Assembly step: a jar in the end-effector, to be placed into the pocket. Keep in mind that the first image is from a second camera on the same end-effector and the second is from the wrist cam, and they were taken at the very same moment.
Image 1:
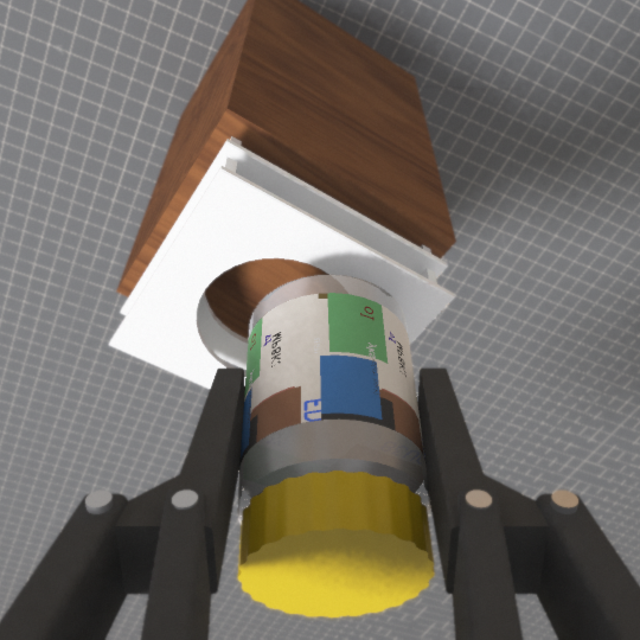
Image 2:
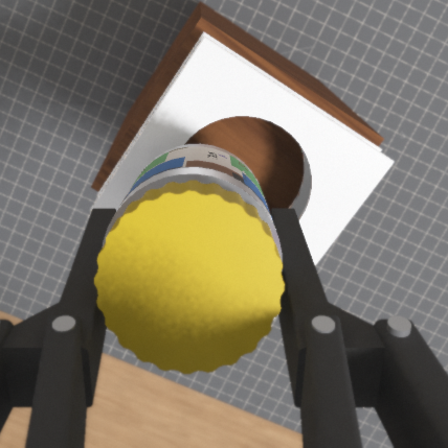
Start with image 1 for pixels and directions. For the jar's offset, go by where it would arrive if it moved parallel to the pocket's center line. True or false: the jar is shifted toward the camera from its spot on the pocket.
True

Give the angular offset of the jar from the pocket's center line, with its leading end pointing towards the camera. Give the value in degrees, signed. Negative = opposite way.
7

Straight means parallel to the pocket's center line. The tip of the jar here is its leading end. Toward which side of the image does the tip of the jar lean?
Left

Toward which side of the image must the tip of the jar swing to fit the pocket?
Right
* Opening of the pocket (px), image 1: (277, 324)
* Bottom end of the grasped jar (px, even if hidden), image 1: (327, 326)
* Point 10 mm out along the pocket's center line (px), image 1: (275, 348)
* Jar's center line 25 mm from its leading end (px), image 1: (330, 402)
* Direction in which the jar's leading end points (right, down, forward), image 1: [-0.03, -0.69, 0.72]
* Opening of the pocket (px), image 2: (241, 184)
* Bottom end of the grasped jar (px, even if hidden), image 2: (197, 209)
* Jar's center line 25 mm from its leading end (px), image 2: (194, 230)
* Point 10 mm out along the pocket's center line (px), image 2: (243, 194)
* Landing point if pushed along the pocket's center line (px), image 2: (197, 200)
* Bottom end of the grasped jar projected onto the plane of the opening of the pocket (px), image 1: (327, 308)

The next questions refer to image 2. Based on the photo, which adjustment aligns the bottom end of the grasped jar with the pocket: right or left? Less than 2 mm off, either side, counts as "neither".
Right

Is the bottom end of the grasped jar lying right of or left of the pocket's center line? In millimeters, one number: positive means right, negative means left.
-14.5

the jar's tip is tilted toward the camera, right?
no

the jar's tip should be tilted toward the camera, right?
yes
